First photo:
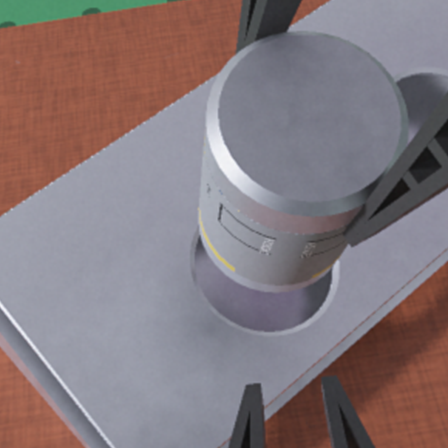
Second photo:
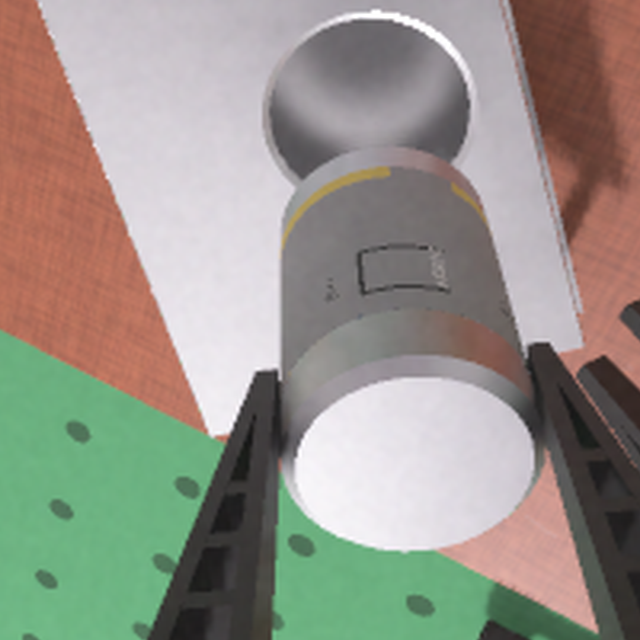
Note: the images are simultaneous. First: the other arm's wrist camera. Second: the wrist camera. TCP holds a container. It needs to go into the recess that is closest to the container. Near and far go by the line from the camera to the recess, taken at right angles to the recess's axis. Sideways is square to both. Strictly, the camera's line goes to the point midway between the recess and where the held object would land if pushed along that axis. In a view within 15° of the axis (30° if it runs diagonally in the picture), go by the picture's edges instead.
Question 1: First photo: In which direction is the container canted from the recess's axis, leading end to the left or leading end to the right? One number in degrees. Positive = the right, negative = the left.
3
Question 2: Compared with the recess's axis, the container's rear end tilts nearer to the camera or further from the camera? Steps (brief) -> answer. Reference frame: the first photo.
If it were straight, the container would be seen about 27° from end-on
It's seen about 20° from end-on
Its rear end leans 27 - 20 = 7° nearer to the camera, so its leading end points further from the camera
Answer: nearer
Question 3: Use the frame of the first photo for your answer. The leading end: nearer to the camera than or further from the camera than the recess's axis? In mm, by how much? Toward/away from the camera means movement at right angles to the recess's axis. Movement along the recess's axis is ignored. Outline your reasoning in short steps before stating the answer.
The first photo: leading end at [272, 222], recess at [265, 262]
The second photo: leading end at [382, 229], recess at [369, 116]
Let g be the gap along the axis, d the offset away from the first photo's camera, and s the offset to the right in the first photo
s ≈ -3.6 mm
In the first photo it looks 9.3 mm out along the axis: 0.41 g + 0.91 d + 0.02 s = 9.3
In the second photo it looks 20.2 mm out along the axis: 0.36 g - 0.81 d - 0.46 s = 20.2
Solving: g = 37.1 mm, d = -6.4 mm
Answer: nearer, 6.4 mm
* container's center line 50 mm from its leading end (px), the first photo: [302, 134]
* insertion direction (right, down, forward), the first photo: [-0.15, 0.37, 0.92]
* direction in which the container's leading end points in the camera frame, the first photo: [-0.04, 0.30, 0.95]
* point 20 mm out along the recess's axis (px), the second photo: [374, 154]
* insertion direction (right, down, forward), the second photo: [0.02, -0.39, 0.92]
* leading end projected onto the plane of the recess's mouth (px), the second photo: [373, 149]
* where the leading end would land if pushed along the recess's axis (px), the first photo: [244, 273]
